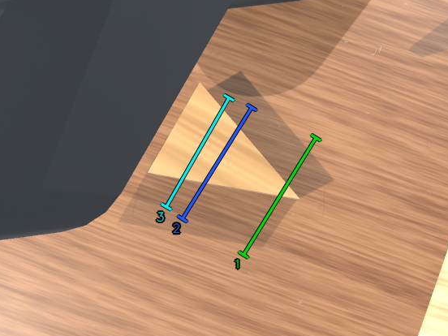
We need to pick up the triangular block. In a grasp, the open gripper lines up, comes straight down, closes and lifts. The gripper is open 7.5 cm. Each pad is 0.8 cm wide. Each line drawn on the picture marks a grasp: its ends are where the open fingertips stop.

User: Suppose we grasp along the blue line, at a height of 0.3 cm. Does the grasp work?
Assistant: Yes.
